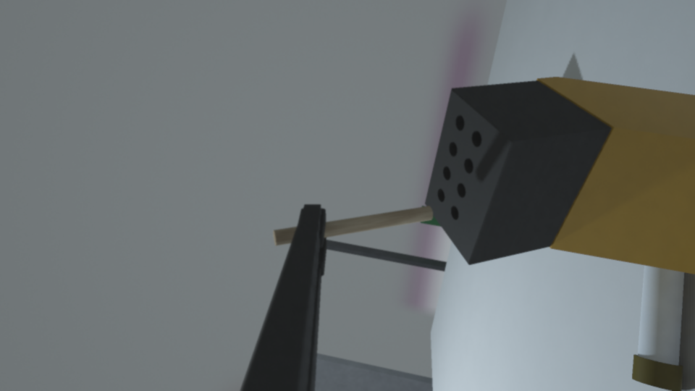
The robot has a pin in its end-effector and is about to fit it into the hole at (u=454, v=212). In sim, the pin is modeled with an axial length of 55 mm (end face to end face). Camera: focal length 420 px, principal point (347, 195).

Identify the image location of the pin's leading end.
(429, 213)
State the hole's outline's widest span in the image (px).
14
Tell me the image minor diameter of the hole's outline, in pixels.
7
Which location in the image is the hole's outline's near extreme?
(458, 212)
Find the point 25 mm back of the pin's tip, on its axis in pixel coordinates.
(363, 223)
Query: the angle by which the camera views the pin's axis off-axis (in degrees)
62
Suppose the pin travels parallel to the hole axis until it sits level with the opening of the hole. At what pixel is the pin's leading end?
(458, 207)
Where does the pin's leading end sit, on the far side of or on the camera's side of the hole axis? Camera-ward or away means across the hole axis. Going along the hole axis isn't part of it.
camera's side
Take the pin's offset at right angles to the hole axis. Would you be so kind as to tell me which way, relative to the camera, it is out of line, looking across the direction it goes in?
Toward the camera
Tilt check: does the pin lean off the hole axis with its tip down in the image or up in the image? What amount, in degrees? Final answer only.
1° down
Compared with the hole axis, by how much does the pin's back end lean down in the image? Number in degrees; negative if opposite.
-1
